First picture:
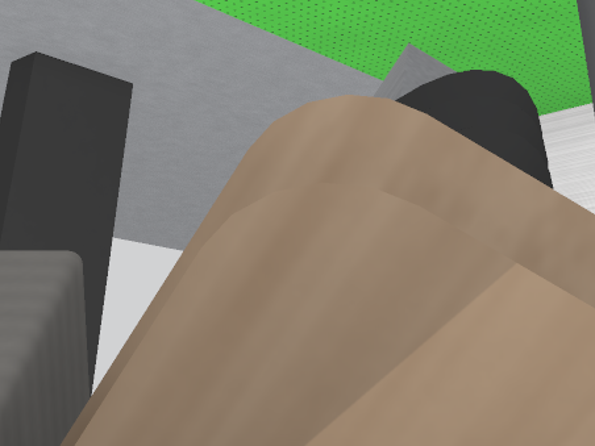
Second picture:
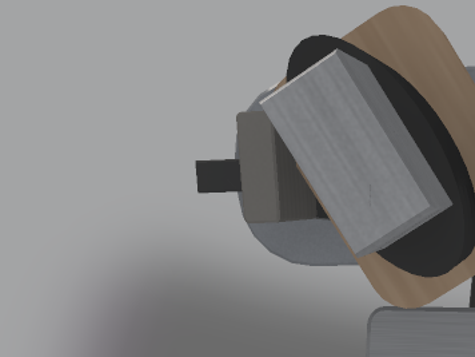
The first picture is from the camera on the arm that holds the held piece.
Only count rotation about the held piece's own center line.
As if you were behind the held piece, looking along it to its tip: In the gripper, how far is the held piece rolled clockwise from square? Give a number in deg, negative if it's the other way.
30
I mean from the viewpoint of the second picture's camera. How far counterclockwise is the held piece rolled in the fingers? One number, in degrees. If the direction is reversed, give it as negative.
30
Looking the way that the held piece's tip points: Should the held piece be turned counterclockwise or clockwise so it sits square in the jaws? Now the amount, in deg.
30 deg counterclockwise
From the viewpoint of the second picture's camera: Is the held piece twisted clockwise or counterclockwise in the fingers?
Counterclockwise
